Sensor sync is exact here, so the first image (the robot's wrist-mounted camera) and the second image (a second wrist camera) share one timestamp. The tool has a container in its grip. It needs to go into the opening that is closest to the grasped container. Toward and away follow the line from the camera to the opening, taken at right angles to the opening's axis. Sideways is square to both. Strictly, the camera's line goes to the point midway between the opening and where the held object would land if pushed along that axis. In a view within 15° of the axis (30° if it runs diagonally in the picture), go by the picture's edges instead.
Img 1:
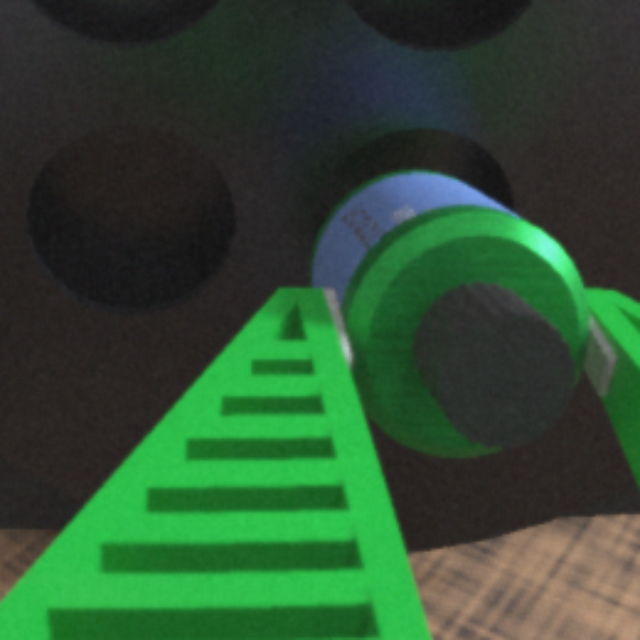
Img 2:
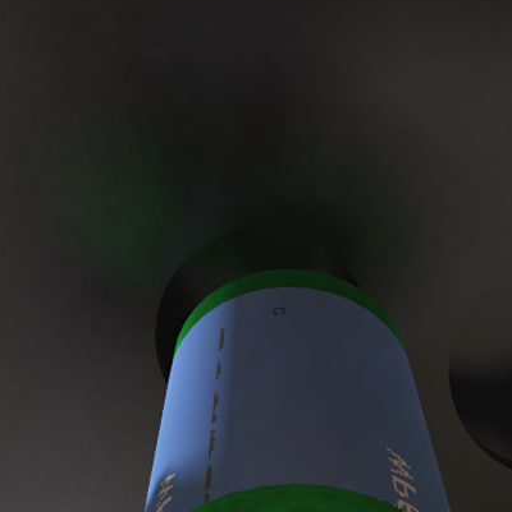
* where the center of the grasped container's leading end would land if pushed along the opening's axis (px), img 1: (396, 238)
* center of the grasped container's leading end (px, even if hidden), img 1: (408, 269)
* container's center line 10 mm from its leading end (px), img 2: (291, 427)
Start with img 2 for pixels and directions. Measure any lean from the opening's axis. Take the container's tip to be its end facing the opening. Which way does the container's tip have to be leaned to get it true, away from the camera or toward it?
Away
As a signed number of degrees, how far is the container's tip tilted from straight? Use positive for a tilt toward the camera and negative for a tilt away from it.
+14°
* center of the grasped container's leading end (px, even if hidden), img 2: (288, 356)
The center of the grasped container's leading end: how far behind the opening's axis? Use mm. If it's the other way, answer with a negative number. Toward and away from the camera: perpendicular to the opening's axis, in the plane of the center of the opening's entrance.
-2
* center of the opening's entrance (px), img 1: (415, 224)
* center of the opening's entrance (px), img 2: (262, 335)
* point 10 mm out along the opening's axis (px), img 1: (430, 257)
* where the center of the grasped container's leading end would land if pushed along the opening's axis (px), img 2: (284, 321)
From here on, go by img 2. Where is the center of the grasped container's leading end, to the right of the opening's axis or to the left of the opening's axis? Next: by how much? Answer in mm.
right, 3 mm
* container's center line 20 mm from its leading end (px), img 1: (443, 308)
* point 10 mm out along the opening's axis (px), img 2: (265, 375)
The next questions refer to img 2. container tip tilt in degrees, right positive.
3
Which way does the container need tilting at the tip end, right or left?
Left
